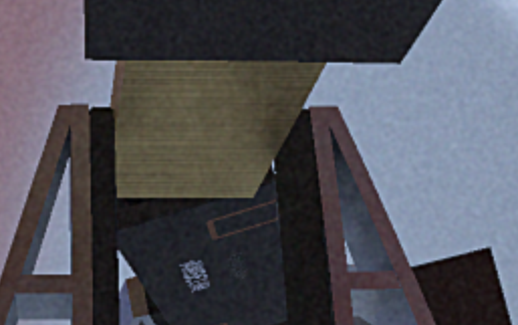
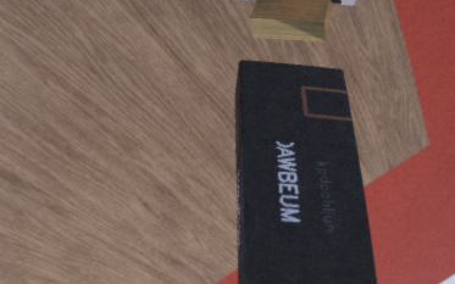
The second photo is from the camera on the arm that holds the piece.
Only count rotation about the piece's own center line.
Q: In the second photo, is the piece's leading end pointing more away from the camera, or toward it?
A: Away
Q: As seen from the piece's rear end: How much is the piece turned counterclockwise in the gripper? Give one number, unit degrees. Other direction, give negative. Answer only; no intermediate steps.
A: -4
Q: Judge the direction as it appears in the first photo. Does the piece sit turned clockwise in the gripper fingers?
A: No
